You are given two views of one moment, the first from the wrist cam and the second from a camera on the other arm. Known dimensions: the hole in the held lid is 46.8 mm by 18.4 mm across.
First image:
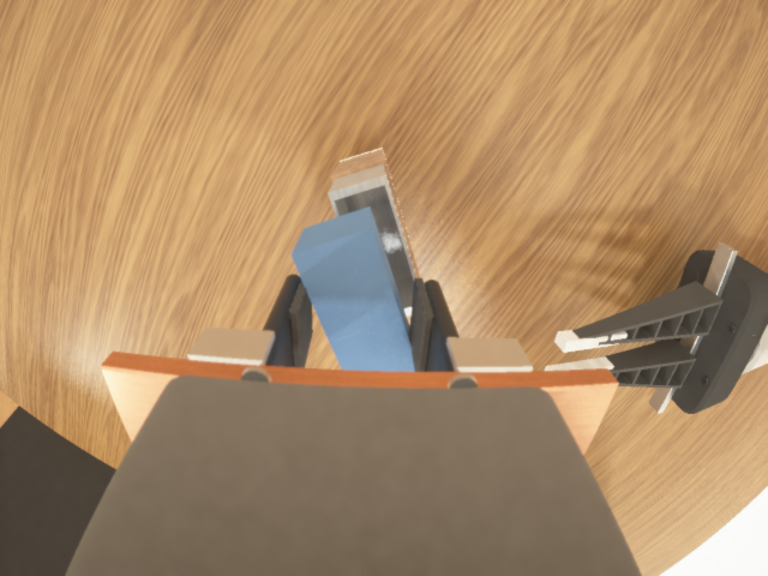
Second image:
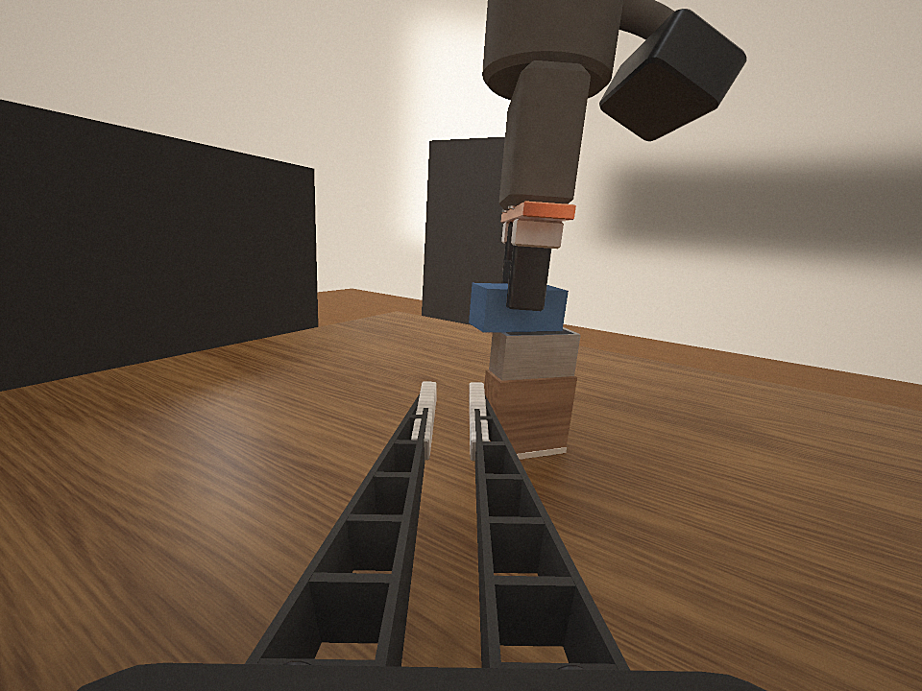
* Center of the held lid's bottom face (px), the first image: (363, 288)
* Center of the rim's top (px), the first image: (379, 255)
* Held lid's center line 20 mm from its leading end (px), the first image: (363, 320)
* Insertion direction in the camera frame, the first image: [-0.04, -0.43, 0.90]
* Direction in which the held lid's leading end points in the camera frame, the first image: [-0.06, -0.42, 0.90]
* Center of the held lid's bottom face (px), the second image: (515, 327)
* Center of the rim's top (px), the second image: (536, 331)
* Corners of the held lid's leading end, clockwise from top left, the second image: (468, 323), (543, 322), (562, 331), (483, 332)
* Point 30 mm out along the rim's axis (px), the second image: (543, 277)
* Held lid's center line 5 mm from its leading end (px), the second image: (516, 318)
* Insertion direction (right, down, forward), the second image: [-0.07, 0.96, 0.27]
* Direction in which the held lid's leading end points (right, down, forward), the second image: [-0.08, 0.96, 0.28]
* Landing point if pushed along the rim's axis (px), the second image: (515, 327)
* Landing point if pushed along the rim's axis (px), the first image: (363, 288)
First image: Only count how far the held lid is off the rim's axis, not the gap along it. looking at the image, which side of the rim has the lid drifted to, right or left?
left
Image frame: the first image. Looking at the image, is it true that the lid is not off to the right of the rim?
Yes
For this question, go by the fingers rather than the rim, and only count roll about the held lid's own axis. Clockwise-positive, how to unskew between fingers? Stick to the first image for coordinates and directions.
+21°
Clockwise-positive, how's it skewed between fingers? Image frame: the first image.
-21°
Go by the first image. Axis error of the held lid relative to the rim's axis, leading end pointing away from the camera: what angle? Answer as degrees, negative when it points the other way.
0
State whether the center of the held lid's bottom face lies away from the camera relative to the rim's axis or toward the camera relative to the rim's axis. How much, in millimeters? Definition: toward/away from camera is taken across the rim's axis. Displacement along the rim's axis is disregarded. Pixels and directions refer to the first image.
Away, 11.2 mm
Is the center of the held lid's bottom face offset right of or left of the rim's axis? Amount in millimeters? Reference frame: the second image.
Left, 12.1 mm
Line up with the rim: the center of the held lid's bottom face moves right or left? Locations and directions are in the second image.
Right
